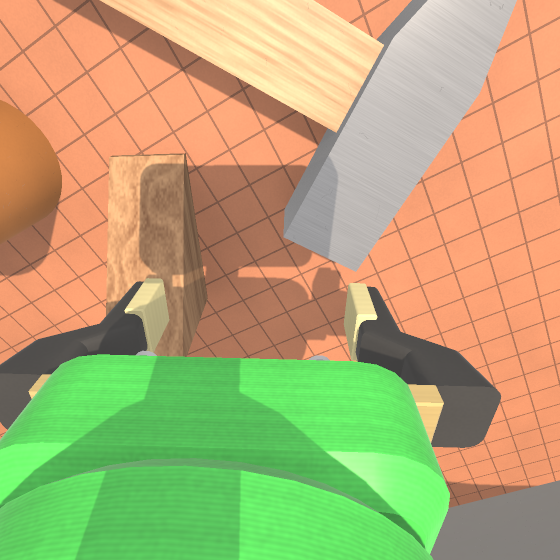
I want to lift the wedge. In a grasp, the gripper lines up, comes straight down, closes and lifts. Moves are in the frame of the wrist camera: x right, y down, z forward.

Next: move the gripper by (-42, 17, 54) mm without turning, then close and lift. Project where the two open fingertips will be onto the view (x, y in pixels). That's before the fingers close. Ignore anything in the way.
(114, 328) and (240, 331)

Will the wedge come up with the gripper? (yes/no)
no

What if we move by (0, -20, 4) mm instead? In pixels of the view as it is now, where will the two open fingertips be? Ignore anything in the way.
(170, 243) and (343, 247)

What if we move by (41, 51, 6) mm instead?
(285, 440) and (457, 445)

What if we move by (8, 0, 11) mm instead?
(197, 298) and (362, 302)

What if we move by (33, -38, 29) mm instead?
(264, 206) and (410, 209)
